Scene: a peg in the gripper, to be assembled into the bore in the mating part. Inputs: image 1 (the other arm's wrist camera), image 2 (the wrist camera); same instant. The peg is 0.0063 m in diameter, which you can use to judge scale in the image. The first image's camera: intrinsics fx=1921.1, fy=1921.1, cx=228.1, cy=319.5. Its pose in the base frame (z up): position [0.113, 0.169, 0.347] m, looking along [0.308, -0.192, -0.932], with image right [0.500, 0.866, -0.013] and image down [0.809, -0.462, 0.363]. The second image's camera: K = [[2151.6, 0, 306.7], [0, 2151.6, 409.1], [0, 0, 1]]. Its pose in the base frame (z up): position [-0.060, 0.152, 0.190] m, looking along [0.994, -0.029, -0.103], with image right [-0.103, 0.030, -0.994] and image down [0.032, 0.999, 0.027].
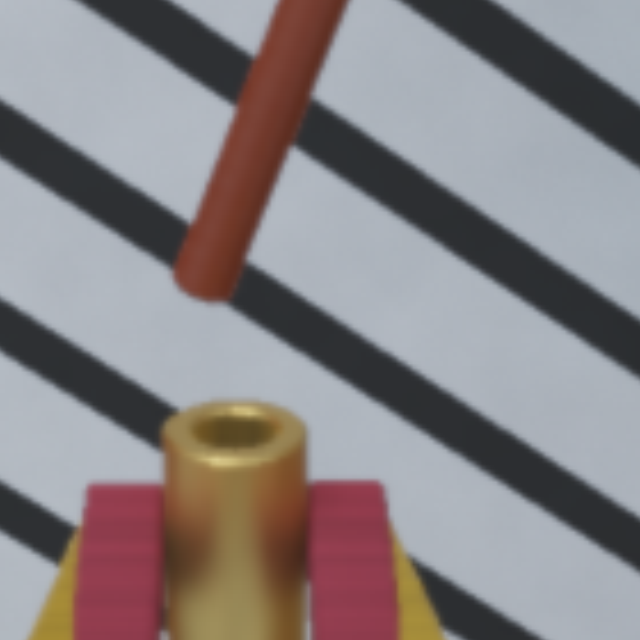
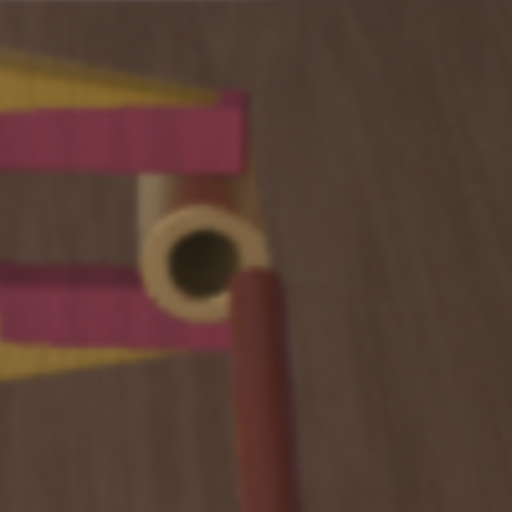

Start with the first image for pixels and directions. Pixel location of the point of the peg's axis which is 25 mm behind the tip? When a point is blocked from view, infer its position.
[291, 57]
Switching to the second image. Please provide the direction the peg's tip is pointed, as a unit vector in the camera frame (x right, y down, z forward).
[-0.07, -0.75, 0.66]
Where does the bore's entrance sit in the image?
[205, 266]
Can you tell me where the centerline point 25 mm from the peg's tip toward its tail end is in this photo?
[269, 464]
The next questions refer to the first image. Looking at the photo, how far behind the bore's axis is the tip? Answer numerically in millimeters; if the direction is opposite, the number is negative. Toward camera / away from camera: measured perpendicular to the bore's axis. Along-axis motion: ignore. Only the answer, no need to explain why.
4.9
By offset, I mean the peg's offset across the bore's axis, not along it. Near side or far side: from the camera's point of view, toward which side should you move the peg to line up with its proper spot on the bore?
Near side
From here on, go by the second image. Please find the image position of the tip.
[256, 283]
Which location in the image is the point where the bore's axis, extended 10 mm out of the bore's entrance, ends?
[209, 304]
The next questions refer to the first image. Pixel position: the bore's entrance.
[235, 428]
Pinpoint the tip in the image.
[199, 291]
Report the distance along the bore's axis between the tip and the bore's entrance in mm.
12.5 mm
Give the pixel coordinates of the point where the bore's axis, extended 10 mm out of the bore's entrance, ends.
[235, 333]
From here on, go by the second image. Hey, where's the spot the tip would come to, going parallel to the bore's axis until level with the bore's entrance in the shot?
[249, 237]
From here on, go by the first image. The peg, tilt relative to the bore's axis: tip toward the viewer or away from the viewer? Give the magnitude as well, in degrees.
away, 1°
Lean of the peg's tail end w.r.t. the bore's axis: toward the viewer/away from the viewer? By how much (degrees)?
toward, 1°
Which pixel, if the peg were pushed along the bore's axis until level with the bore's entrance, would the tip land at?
[200, 407]
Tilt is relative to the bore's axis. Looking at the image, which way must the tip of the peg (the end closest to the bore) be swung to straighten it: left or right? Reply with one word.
right
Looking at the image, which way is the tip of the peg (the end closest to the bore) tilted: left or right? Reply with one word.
left
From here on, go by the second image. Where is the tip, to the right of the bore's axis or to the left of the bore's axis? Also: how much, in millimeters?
right, 5.2 mm
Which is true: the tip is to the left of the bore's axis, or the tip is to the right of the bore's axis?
right
